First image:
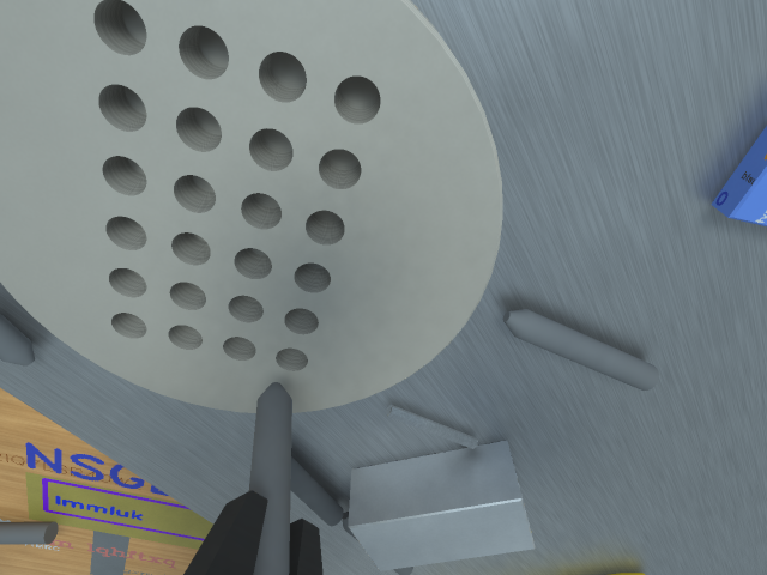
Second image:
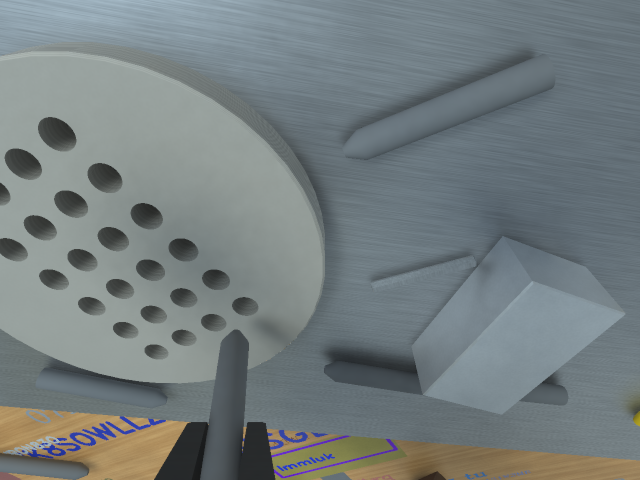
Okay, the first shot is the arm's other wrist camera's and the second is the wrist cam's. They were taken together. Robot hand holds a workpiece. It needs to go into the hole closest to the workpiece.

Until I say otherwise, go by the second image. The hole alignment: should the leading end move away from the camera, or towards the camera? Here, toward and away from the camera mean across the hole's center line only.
Towards
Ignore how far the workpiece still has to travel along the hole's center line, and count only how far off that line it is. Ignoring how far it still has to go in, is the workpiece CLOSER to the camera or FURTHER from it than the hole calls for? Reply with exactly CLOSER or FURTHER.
FURTHER
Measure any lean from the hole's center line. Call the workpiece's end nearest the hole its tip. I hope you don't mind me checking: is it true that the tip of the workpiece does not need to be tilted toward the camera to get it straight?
No
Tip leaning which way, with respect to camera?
Away from the camera.
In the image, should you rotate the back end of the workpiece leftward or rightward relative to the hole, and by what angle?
Leftward, 5°
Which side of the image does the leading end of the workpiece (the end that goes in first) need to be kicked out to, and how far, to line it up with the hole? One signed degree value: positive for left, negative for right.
-5°
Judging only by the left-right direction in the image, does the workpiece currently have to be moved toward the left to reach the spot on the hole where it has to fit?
No
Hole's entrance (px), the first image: (291, 359)
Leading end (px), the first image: (275, 386)
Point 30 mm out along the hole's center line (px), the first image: (272, 445)
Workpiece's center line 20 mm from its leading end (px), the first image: (272, 447)
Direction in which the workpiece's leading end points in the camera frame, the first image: [-0.14, -0.60, 0.79]
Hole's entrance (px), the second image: (245, 306)
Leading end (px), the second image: (236, 333)
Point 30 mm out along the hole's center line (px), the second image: (229, 378)
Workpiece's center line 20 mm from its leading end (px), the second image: (231, 379)
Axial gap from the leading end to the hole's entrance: 10 mm
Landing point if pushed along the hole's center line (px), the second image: (241, 311)
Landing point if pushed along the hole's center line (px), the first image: (282, 360)
